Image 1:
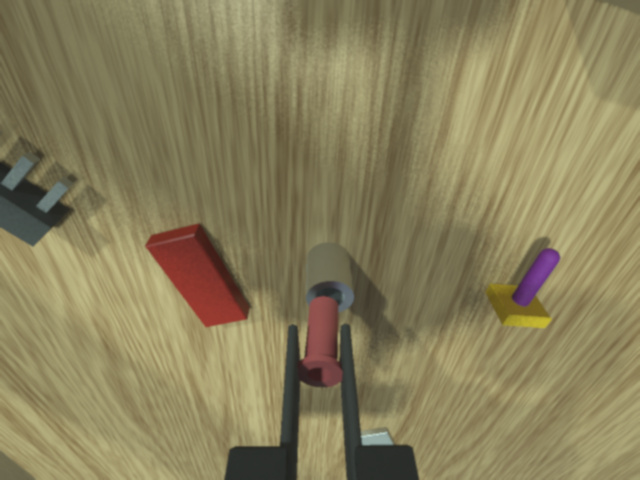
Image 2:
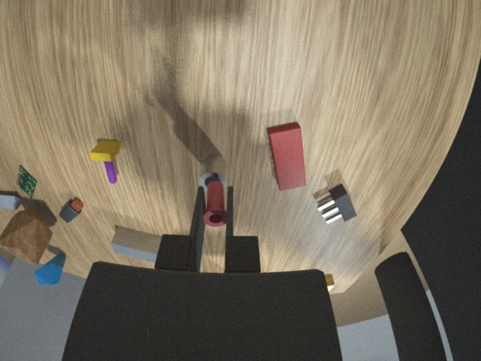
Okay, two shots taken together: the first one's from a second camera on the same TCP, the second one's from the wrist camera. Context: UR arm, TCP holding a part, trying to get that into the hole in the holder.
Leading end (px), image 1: (324, 306)
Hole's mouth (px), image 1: (329, 298)
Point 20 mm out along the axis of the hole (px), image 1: (331, 341)
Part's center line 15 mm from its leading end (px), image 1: (321, 339)
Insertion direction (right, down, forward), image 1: [0.00, -0.61, 0.79]
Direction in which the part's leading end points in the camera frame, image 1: [0.07, -0.60, 0.80]
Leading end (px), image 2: (215, 187)
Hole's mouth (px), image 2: (212, 183)
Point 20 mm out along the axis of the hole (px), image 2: (210, 203)
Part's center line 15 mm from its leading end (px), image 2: (215, 202)
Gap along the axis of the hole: 4.3 mm
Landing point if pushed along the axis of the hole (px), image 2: (215, 183)
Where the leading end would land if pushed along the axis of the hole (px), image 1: (323, 298)
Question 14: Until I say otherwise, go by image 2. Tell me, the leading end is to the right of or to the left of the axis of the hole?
Right
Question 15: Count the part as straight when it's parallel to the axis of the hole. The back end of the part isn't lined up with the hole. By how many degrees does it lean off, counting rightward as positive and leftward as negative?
+4.1°
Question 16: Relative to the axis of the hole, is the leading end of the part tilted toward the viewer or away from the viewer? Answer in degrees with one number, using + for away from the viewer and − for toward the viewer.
-0.3
